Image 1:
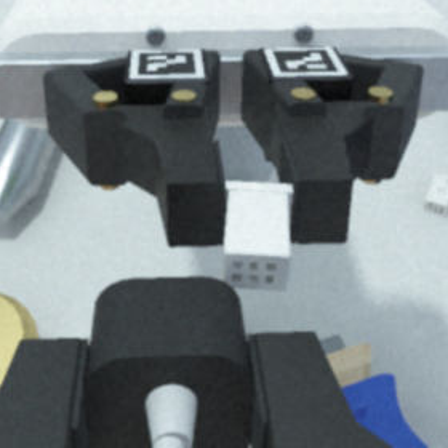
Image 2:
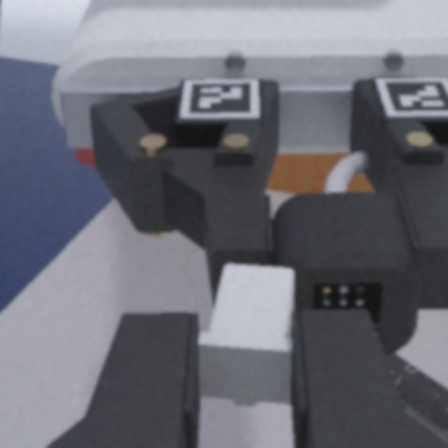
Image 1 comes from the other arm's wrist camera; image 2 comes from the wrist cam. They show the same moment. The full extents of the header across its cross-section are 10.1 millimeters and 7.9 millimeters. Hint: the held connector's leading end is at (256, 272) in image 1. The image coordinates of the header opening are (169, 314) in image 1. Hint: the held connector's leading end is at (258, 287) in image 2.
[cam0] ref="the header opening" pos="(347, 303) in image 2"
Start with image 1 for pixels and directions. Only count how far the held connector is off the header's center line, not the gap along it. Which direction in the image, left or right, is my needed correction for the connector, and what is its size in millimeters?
Left, 13.5 mm
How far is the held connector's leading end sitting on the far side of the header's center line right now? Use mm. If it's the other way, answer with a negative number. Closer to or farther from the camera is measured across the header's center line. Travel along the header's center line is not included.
-4.1
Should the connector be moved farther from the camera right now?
Yes
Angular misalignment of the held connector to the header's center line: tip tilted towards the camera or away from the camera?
Away
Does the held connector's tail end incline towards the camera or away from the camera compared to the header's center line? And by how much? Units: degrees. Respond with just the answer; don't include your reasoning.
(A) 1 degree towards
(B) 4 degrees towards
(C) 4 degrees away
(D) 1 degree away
B
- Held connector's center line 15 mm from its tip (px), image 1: (256, 207)
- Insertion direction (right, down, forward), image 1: [0.03, 0.39, -0.92]
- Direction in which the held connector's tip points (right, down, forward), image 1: [-0.10, 0.47, -0.88]
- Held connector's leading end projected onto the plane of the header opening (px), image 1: (258, 283)
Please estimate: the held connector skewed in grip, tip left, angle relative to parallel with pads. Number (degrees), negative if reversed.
7
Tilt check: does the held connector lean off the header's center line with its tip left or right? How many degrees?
Left, 8 degrees
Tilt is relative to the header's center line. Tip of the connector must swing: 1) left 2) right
2
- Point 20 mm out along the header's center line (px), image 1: (168, 232)
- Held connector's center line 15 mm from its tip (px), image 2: (245, 365)
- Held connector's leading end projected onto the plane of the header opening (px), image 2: (258, 276)
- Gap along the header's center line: 2.3 mm
